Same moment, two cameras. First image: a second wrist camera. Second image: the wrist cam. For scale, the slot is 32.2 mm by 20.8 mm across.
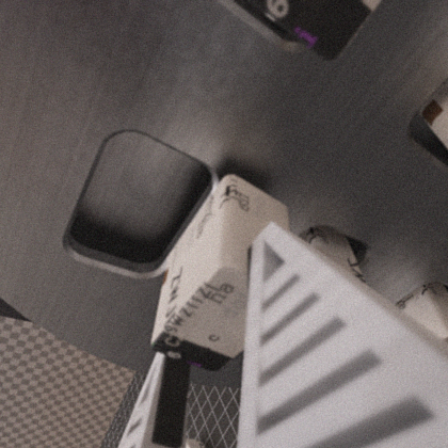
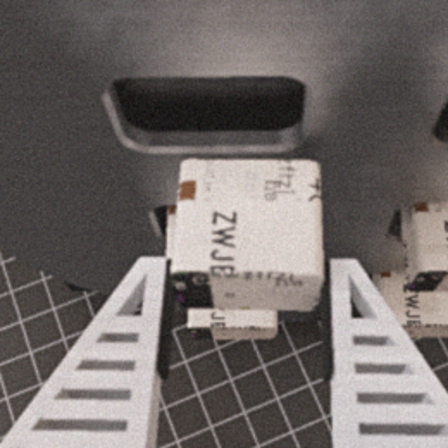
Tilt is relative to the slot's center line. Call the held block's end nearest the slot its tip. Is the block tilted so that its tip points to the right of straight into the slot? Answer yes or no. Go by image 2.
yes
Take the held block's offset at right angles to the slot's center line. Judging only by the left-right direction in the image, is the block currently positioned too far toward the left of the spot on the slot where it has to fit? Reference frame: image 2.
No
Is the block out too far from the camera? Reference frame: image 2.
Yes
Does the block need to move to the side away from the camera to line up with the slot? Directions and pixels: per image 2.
No
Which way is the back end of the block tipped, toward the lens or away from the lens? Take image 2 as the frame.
Toward the lens
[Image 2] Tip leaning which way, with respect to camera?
Away from the camera.
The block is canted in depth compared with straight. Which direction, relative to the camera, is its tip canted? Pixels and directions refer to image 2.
Away from the camera
